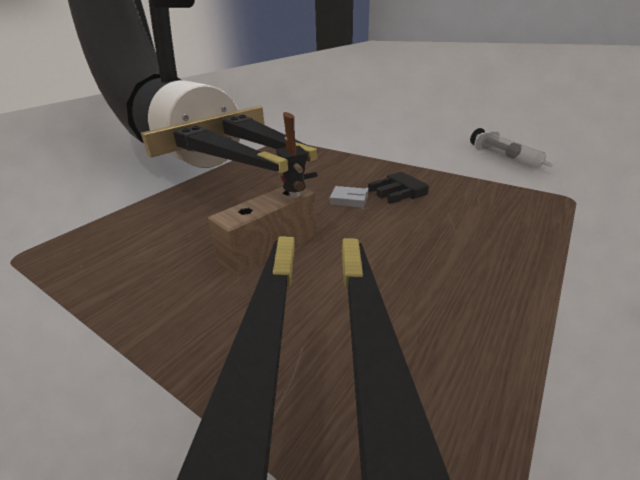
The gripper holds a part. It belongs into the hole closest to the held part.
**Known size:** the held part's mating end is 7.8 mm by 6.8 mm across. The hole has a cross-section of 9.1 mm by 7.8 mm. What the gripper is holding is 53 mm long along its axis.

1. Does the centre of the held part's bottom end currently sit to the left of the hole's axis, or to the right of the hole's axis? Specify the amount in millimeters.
3.9 mm right
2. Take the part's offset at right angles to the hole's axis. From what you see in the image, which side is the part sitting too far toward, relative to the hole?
The right
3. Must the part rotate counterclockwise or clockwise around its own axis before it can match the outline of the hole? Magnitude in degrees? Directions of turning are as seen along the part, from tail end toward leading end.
Unclear from this view: somewhere between 8° counterclockwise and 49° counterclockwise. A closer look or another angle would help.
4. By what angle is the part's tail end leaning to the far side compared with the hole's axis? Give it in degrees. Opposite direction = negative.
0
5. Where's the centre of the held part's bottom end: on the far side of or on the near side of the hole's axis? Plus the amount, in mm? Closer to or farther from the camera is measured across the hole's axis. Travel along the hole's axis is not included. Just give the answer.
5.2 mm to the near side
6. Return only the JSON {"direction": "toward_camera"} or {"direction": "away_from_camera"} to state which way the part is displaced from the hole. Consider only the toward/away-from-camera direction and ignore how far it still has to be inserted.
{"direction": "toward_camera"}
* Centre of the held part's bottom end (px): [295, 195]
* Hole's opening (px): [289, 192]
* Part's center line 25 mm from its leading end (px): [292, 160]
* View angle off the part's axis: 64°
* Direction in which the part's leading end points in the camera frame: [0.03, 0.83, 0.56]
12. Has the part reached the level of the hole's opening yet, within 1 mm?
Yes
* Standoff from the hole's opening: 0.2 mm
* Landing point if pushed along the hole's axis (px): [295, 195]
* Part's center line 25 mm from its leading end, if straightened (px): [292, 160]
